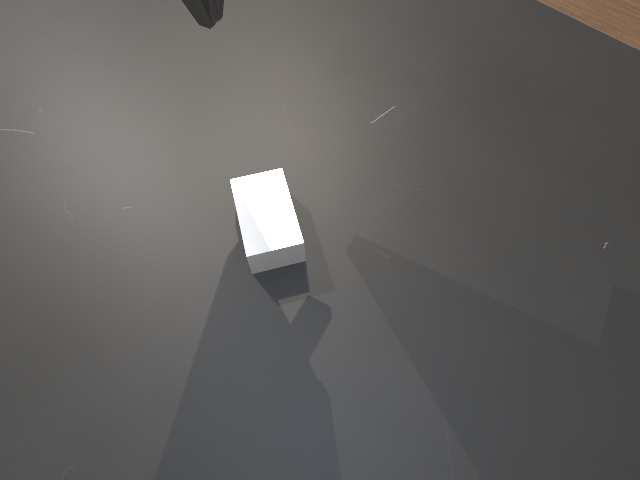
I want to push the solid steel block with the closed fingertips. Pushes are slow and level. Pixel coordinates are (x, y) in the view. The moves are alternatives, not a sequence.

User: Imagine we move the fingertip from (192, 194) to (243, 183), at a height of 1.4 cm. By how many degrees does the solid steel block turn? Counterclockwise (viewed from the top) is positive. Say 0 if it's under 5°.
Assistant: -18

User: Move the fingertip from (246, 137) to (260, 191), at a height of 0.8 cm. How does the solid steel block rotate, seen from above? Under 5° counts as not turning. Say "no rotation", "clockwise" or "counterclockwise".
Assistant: no rotation

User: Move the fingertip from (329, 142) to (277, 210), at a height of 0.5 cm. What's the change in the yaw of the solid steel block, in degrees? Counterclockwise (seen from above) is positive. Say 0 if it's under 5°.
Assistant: 26

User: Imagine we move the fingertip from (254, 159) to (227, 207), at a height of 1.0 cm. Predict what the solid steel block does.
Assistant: It slides, and turns counterclockwise by about 35° (seen from above).

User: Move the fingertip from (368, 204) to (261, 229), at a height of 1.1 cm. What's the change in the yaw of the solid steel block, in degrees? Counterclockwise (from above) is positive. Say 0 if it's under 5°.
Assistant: -43

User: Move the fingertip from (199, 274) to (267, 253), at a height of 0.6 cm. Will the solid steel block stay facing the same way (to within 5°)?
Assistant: No.
